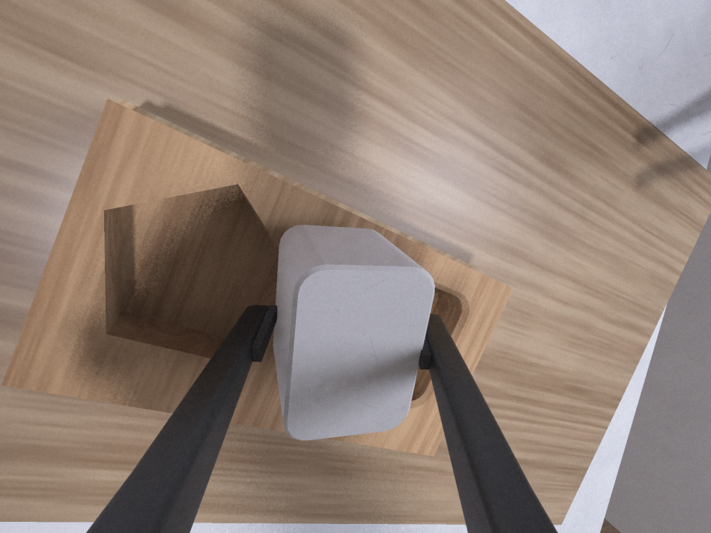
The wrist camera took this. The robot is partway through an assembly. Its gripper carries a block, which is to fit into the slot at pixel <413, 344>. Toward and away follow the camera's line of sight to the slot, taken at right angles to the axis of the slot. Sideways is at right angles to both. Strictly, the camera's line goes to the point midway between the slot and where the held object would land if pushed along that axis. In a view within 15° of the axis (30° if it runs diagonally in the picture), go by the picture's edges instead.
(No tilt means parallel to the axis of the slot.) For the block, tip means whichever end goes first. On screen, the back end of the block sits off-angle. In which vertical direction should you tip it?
Up
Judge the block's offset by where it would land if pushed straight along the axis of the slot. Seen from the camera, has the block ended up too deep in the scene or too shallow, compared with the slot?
Too shallow
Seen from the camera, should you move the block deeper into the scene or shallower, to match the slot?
Deeper
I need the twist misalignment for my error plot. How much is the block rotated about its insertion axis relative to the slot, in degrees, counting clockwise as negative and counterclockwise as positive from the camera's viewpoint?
20°
